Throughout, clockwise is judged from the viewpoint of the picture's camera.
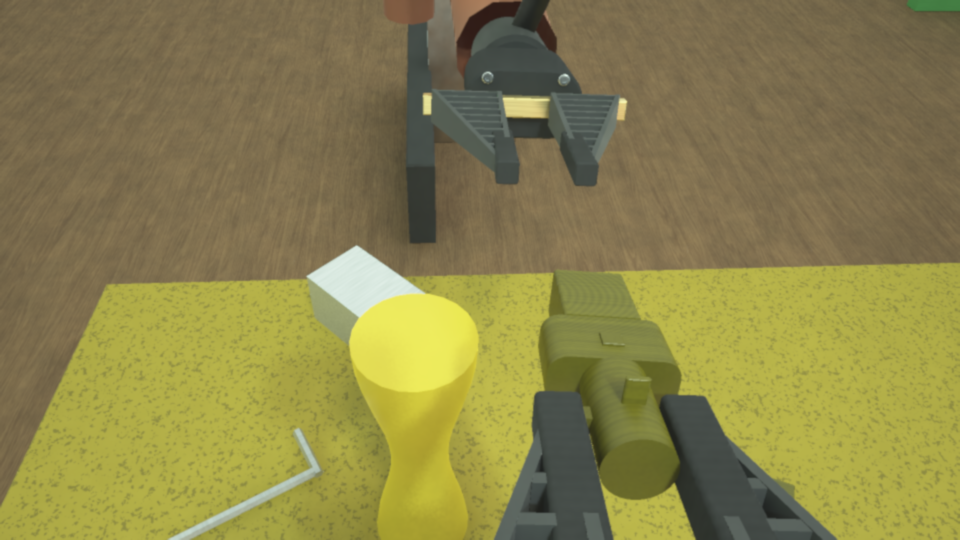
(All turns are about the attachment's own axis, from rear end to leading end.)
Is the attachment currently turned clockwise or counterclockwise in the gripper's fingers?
clockwise
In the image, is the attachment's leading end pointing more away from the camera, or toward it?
away
